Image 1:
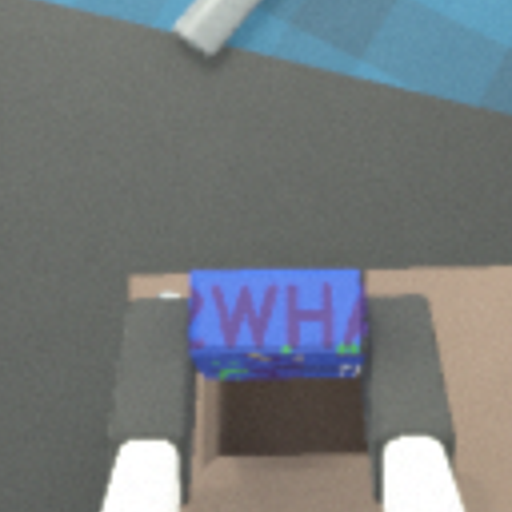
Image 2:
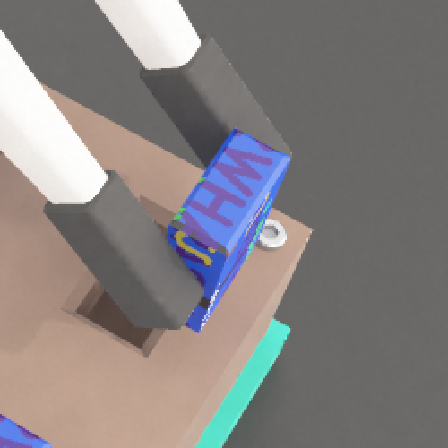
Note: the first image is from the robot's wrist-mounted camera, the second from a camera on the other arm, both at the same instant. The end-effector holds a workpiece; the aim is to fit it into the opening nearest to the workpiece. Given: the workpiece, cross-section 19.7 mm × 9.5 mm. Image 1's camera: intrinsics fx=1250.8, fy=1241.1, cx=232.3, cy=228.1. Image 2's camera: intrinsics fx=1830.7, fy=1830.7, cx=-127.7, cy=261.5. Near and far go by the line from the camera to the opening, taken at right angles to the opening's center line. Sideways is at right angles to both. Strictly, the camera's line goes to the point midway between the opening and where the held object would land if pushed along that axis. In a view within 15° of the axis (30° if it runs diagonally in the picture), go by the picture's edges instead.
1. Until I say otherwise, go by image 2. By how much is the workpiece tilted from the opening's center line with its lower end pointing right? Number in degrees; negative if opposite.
1

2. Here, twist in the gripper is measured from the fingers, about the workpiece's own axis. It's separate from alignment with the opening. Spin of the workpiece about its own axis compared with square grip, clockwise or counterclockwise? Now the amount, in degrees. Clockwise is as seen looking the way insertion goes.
0 degrees

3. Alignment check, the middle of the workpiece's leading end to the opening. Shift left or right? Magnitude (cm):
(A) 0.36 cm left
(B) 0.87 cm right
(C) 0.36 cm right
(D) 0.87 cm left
D

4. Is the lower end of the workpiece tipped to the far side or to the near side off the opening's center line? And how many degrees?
Far side, 3 degrees

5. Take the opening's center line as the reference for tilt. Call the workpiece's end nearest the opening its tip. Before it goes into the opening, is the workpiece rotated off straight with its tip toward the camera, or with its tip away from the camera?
It's rotated with its tip away from the camera.
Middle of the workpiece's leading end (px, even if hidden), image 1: (278, 343)
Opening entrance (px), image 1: (299, 409)
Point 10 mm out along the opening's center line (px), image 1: (296, 403)
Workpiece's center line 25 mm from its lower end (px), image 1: (278, 313)
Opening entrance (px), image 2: (143, 274)
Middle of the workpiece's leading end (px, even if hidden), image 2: (201, 274)
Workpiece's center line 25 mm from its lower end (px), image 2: (228, 196)
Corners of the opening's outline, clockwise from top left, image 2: (144, 207), (208, 243), (142, 343), (76, 305)
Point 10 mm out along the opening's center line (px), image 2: (152, 242)
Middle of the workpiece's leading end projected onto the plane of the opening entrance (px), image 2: (195, 289)
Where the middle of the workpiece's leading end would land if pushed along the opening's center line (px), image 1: (280, 348)
